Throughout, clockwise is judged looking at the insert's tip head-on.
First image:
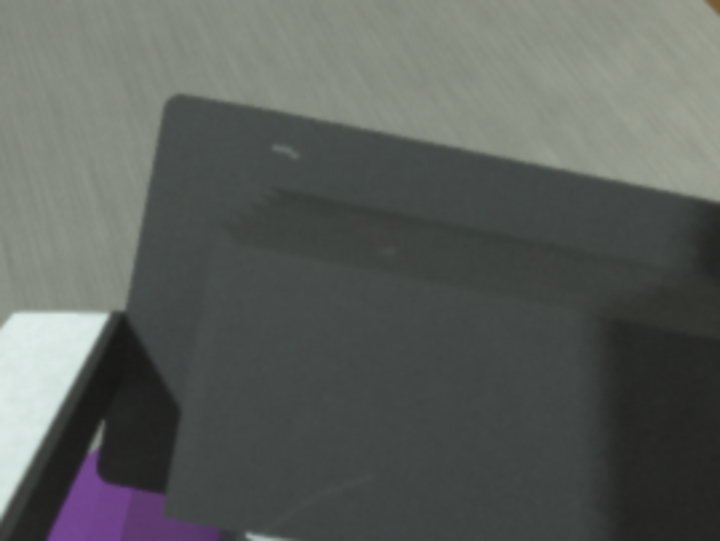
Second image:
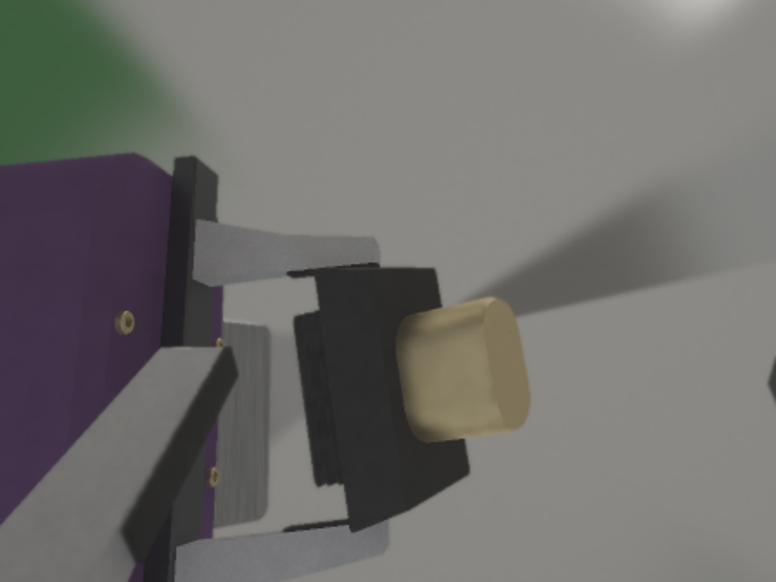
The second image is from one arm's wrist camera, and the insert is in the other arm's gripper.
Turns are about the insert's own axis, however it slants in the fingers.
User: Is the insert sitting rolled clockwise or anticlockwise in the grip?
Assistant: Anticlockwise
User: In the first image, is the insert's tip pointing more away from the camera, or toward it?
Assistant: Away
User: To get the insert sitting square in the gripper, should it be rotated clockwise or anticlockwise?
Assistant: Clockwise
